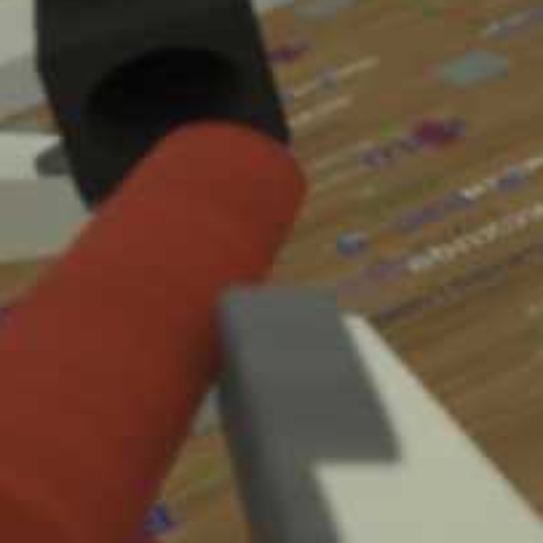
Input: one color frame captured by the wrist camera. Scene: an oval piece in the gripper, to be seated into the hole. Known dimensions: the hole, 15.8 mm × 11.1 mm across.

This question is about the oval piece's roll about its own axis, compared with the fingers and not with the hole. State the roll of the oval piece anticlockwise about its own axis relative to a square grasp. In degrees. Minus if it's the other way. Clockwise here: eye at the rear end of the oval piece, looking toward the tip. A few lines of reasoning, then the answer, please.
Across its tip, its midline runs from (153,159) to (305,193)
Square in the fingers, that would run from (152,169) to (307,183)
So it's rolled about 8° clockwise
So: -8
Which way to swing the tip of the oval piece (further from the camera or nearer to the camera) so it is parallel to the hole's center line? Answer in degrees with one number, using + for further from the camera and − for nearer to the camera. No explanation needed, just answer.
-14
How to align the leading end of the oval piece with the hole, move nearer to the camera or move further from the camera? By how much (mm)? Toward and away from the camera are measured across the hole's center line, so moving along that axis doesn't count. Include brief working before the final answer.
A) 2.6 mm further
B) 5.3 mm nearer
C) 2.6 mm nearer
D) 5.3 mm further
Tip at (228,176), hole at (164,103)
Gap along the axis ≈ 12.4 mm
Pushed straight in, it lands at (213,117)
Its miss has a component of 24.9 px further from the camera
Scale that way ≈ 9.6 px/mm
Offset = 24.9 / 9.6 = 2.6 mm
So: C
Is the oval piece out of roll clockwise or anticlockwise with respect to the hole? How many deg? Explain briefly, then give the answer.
Across its tip, its midline runs from (153,159) to (305,193)
Matched to the hole, that would run from (155,190) to (304,161)
So it's rolled about 25° clockwise
So: Clockwise, 25°
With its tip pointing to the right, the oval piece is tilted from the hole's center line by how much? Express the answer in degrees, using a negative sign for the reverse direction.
15
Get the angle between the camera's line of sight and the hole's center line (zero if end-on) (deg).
24°
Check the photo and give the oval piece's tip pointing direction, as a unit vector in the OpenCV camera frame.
[0.29, -0.16, 0.94]
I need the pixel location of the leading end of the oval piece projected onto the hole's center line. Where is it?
(175,160)
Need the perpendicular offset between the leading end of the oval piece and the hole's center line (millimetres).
4.9 mm
